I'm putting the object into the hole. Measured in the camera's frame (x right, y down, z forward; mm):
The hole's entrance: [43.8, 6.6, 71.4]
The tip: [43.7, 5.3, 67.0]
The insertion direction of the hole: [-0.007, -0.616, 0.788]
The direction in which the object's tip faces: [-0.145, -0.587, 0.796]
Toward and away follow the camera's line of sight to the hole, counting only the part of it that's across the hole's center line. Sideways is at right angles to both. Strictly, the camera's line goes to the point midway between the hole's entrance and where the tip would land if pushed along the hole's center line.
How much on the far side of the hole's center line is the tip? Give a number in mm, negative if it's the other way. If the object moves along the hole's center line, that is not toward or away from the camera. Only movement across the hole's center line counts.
-2.8
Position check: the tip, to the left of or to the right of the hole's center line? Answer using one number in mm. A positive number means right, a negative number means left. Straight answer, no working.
2.5
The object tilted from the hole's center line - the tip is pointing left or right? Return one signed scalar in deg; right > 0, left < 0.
-7
